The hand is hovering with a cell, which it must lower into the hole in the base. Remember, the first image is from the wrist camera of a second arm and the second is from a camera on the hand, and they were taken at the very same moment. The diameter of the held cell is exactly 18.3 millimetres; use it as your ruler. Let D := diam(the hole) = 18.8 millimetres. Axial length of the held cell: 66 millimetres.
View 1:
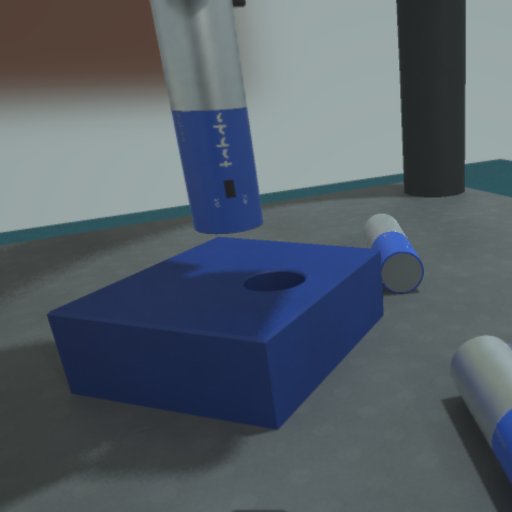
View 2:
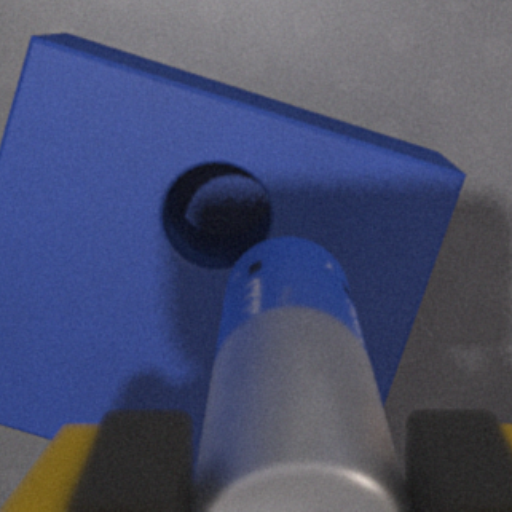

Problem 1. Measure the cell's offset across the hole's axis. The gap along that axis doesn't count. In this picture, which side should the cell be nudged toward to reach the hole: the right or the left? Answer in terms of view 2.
It should be nudged toward the left.
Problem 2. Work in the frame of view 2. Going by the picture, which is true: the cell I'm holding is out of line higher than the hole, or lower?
lower
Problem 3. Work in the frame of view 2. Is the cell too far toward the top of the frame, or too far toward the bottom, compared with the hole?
Too far toward the bottom
